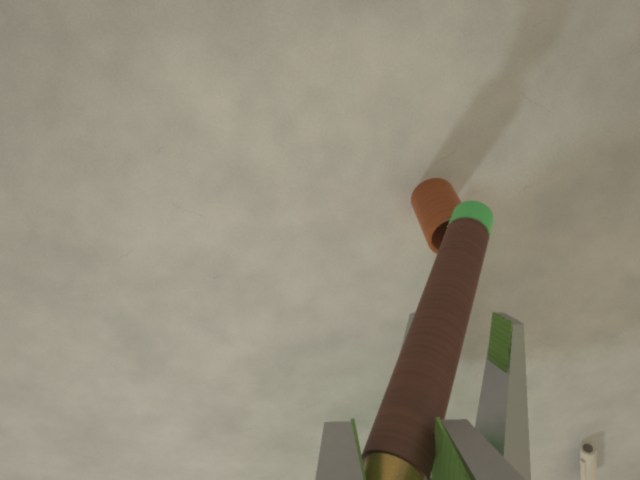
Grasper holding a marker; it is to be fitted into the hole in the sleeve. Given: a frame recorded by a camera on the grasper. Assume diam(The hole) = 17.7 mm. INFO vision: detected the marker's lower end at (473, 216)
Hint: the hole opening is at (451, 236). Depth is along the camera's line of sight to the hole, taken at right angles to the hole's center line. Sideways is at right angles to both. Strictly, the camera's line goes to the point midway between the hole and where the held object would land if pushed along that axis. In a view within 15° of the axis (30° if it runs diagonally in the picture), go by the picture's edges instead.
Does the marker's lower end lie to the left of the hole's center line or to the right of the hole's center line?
Right
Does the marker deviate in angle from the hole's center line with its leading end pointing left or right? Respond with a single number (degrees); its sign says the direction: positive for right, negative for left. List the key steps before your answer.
Leading end at (473, 216)
50 mm back along its center line: (449, 292)
If it were straight, that would be at (521, 297)
The difference has a component of 61.0 px left
At about 3.05 px/mm, that's 61.0 / 3.05 = 20.0 mm
Its back end leans asin(20.0 / 50) = 24° that way, so its leading end points right
Answer: 24
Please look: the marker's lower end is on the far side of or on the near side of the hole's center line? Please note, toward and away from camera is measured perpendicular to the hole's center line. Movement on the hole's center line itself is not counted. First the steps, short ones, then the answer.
Leading end at (473, 216), hole at (451, 236)
Gap along the axis ≈ 3.4 mm
Pushed straight in, it lands at (470, 212)
Its miss has a component of 13.9 px to the near side
Scale that way ≈ 1.8 px/mm
Offset = 13.9 / 1.8 = 7.7 mm
Answer: Near side
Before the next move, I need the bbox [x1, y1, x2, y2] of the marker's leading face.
[455, 201, 491, 231]
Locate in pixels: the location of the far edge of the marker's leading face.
(478, 230)
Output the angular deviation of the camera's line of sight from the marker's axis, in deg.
33°
